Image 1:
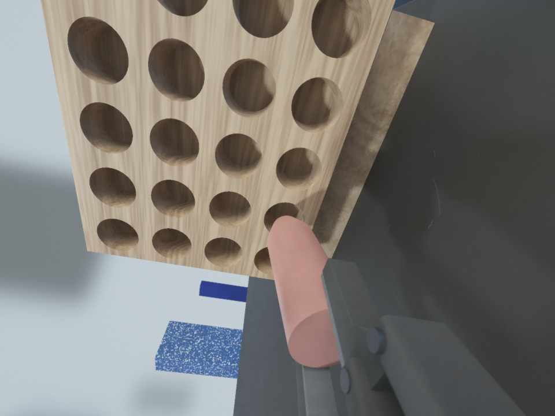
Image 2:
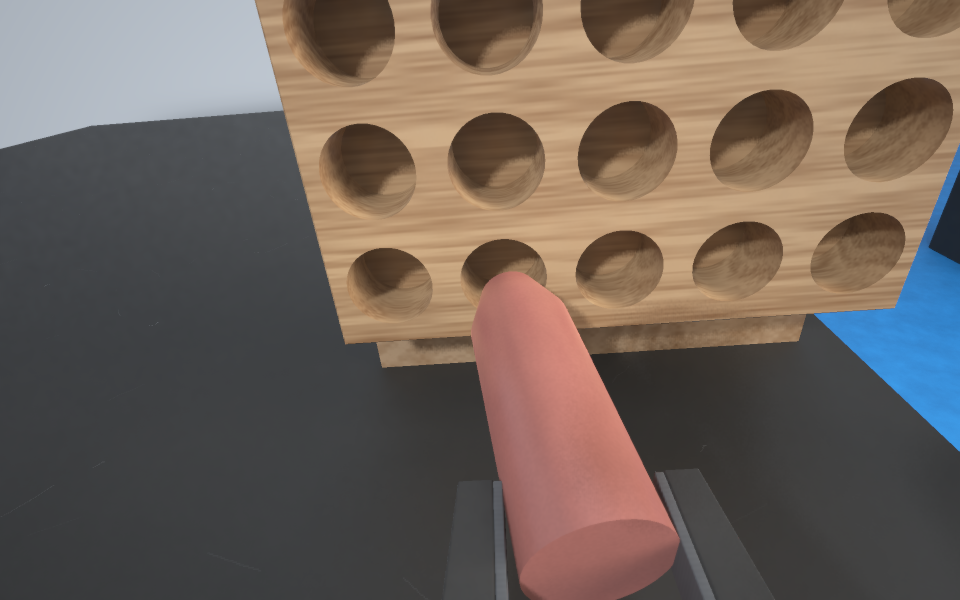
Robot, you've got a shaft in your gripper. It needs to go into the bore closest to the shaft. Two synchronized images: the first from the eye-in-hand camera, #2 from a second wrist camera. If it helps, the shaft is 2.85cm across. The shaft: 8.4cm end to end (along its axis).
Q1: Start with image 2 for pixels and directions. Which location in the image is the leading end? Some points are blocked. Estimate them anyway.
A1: [509, 296]

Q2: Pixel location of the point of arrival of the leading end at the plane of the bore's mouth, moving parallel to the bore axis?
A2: [507, 279]

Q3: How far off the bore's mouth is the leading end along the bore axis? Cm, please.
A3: 1.2 cm

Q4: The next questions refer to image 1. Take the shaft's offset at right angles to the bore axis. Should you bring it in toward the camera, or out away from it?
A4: Out away from it

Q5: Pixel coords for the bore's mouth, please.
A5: [284, 220]

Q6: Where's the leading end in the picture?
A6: [285, 227]

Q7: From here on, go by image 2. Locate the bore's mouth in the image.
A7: [503, 279]

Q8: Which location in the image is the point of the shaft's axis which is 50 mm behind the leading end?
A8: [550, 417]

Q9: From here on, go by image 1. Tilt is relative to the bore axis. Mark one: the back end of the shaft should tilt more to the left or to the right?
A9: left

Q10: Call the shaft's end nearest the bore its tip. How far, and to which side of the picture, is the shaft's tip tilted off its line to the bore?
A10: 8° to the left

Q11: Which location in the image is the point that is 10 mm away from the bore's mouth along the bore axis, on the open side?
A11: [285, 228]

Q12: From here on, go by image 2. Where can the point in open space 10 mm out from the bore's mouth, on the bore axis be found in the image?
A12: [504, 293]

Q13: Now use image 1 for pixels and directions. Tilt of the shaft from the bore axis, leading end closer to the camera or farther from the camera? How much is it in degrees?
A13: Farther, 6 deg

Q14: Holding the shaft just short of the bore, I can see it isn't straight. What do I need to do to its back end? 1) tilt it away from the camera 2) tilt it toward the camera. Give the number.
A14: 1

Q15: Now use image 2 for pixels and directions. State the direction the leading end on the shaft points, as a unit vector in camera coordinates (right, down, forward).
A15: [-0.14, -0.56, 0.82]

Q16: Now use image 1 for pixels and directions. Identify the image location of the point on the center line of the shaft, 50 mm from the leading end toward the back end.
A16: [304, 276]

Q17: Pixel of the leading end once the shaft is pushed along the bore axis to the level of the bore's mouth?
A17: [284, 218]
